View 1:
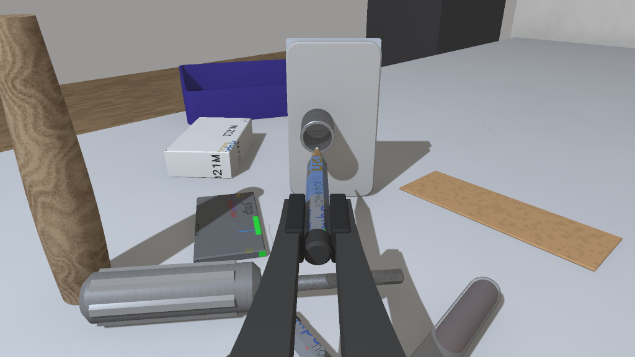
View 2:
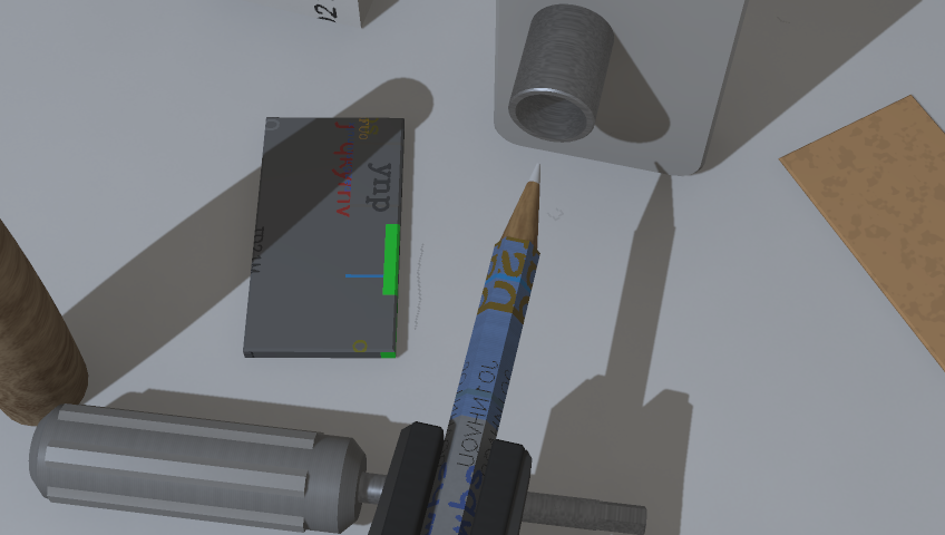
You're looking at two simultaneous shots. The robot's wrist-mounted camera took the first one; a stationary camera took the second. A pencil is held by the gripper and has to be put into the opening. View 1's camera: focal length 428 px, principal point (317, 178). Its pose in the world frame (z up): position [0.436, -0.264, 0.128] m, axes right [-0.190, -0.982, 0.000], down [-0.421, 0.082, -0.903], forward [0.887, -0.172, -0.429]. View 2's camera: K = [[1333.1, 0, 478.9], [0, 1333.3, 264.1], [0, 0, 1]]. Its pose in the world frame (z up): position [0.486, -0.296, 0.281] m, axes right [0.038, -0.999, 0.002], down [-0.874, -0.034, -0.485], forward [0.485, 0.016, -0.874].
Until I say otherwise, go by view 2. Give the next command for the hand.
It's lined up and straight, so slide it straight in.
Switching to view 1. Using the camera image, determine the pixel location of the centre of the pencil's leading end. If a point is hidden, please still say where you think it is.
(317, 147)
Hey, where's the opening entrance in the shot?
(317, 137)
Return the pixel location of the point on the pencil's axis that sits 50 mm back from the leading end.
(317, 192)
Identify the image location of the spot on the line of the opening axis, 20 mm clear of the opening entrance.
(317, 151)
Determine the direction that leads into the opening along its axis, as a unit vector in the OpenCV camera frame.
[0.00, -0.43, 0.90]
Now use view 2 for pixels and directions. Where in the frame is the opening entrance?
(550, 117)
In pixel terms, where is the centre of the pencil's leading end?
(538, 164)
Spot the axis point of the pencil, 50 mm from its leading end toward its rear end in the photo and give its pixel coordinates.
(485, 378)
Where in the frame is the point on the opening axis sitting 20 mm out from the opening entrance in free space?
(531, 195)
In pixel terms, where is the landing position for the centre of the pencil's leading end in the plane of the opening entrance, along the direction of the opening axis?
(549, 120)
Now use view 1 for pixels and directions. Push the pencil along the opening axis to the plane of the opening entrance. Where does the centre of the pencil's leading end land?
(317, 140)
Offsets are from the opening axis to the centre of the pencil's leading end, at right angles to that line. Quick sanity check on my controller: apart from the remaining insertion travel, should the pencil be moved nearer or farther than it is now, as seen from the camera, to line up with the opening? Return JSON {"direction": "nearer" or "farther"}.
{"direction": "nearer"}
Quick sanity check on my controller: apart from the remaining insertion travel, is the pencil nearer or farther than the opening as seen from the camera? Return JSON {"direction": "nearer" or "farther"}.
{"direction": "farther"}
